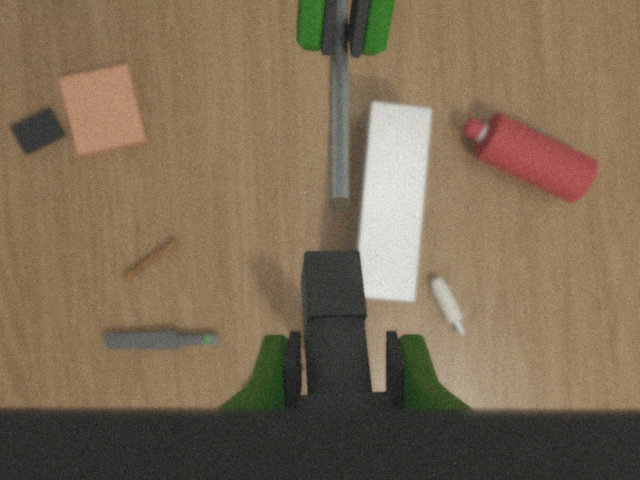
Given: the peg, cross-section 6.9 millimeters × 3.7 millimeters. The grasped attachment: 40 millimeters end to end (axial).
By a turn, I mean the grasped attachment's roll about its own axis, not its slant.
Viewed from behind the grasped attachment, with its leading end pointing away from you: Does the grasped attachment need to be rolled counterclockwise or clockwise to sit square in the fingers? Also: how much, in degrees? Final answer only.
7° counterclockwise
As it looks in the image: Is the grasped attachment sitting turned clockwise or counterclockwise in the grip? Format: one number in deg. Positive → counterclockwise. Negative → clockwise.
-7
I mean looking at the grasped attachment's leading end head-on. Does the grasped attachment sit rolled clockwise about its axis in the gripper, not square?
No
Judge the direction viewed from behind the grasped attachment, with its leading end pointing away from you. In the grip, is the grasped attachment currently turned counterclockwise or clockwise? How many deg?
7° clockwise
